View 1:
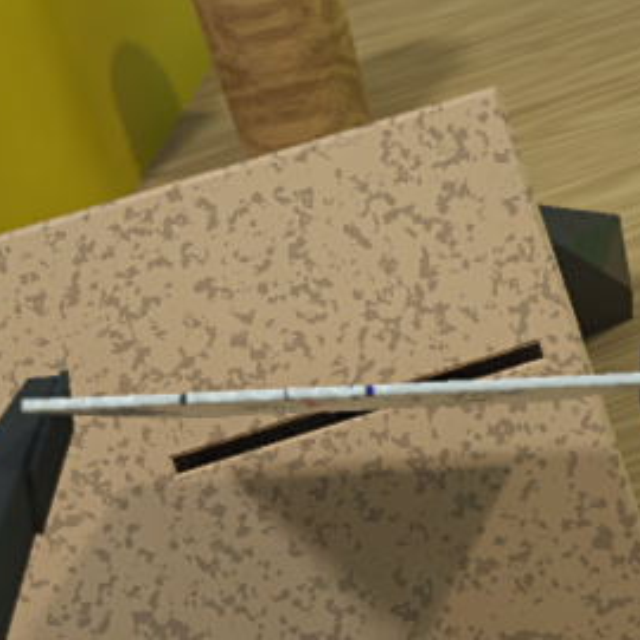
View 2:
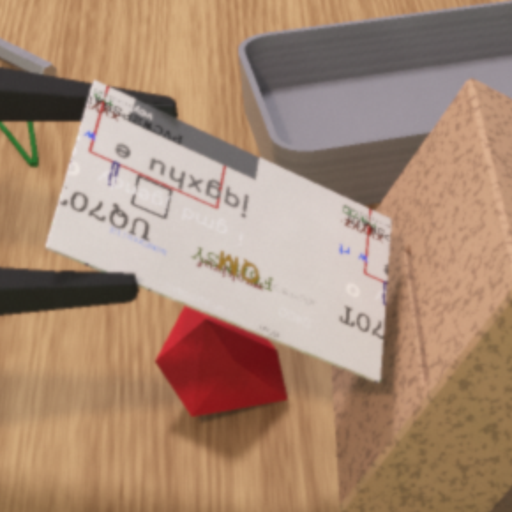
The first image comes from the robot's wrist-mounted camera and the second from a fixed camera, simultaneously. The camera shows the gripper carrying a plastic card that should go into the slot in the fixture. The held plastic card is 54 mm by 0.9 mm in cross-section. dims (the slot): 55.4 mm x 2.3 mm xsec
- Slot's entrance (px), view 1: [360, 407]
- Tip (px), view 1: [359, 407]
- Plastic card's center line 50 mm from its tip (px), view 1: [358, 400]
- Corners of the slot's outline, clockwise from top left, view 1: [172, 458], [539, 342], [544, 357], [176, 474]
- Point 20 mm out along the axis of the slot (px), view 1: [359, 409]
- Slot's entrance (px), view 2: [415, 310]
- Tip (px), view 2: [385, 297]
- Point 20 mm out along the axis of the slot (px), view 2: [349, 282]
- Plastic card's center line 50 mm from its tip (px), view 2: [211, 221]
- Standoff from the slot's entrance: 9.2 mm
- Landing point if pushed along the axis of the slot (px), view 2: [415, 310]
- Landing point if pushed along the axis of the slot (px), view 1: [359, 406]
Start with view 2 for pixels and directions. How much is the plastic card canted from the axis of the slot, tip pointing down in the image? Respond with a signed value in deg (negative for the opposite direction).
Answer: +1
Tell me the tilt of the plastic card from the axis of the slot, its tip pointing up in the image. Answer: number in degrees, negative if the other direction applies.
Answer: -1
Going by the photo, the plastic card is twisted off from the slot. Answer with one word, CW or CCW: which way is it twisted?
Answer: CW
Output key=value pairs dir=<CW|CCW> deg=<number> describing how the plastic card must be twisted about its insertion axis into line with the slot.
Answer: dir=CCW deg=15
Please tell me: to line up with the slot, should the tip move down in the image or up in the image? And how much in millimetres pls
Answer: Down, 0.2 mm
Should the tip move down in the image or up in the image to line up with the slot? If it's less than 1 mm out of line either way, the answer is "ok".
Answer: ok
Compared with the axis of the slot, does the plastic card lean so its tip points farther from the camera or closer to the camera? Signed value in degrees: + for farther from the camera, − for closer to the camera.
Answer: +1
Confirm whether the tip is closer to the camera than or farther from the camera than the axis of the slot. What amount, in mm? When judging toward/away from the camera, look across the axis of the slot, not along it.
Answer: Closer, 0.1 mm
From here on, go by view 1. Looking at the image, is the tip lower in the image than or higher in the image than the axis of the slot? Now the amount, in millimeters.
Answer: Higher, 0.2 mm
